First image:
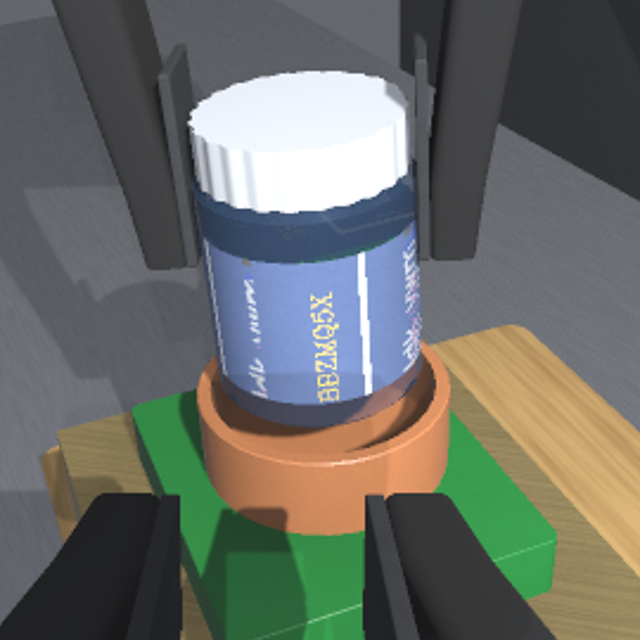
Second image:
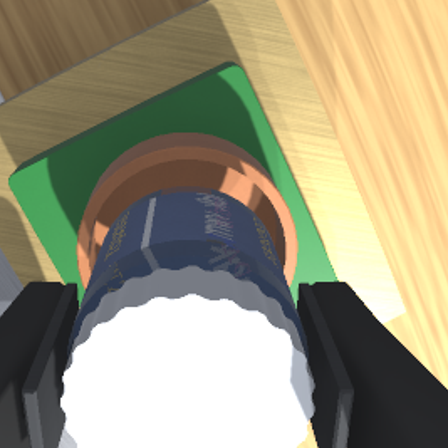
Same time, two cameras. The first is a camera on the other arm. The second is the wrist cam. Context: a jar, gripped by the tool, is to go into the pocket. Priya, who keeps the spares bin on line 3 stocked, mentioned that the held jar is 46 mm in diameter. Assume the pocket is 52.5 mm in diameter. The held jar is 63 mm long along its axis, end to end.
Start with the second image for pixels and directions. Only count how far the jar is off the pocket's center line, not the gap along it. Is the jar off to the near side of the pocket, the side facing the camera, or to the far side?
far
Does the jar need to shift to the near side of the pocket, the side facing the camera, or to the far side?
near
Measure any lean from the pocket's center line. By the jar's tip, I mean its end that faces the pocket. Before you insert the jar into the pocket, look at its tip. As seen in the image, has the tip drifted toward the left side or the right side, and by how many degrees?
The right side, 2 degrees
